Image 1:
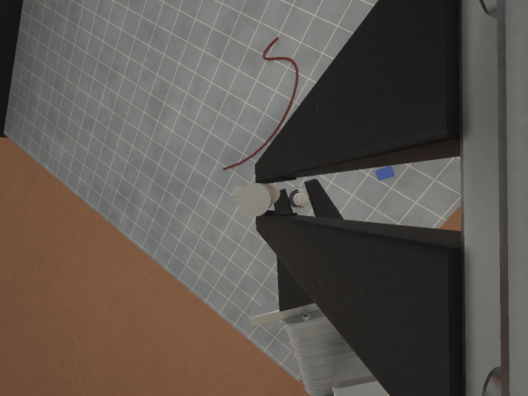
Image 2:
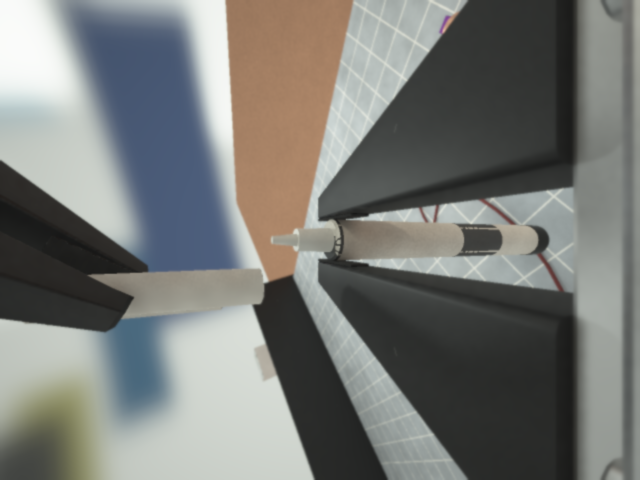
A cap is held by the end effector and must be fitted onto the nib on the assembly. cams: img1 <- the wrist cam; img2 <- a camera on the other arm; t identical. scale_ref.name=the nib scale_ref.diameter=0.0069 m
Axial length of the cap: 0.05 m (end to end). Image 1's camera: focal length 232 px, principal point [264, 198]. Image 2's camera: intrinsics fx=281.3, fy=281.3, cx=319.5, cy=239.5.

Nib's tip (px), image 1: [299, 200]
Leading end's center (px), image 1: [270, 193]
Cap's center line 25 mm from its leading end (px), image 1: [264, 195]
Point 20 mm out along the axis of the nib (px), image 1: [301, 204]
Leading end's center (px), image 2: [260, 285]
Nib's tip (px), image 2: [272, 240]
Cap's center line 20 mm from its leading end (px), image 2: [183, 290]
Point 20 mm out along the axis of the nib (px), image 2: [188, 240]
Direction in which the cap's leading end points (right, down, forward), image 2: [0.92, 0.00, 0.39]
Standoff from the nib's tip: 1.4 mm
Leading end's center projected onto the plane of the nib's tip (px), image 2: [265, 285]
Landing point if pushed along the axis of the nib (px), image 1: [270, 193]

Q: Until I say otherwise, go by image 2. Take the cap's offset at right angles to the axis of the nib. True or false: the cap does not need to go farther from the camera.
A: True

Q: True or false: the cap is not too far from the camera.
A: False

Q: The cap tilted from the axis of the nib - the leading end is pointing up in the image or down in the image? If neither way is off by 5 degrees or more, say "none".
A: none

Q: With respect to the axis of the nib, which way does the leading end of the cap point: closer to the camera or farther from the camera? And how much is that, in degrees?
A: 0.0 degrees

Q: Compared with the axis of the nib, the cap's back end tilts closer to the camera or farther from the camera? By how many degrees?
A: 0.0 degrees
